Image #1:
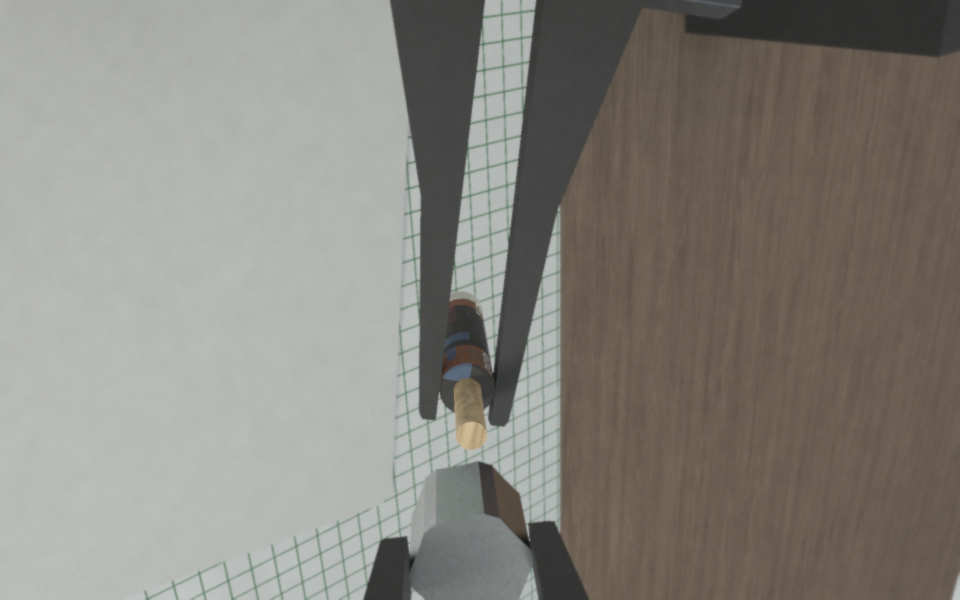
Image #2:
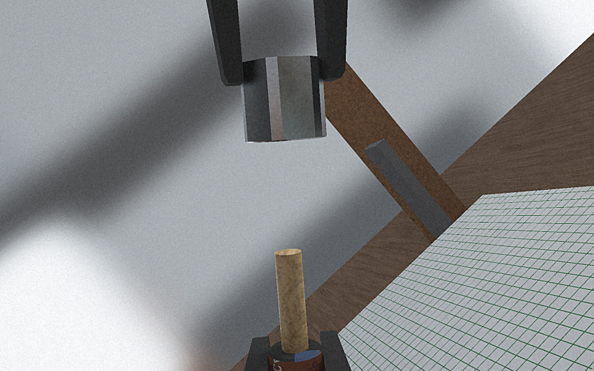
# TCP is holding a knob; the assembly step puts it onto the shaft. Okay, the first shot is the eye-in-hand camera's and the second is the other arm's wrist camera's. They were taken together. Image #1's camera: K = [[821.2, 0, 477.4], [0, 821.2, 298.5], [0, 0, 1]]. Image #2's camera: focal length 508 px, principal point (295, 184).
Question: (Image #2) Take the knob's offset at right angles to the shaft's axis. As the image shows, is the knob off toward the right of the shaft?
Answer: Yes

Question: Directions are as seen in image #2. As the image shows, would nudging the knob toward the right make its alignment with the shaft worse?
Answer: Yes

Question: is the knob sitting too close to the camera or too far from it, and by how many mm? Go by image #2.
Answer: too far from the camera, 1.6 mm

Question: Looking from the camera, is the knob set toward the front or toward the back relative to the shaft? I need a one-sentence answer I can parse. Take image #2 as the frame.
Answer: It is set toward the back.
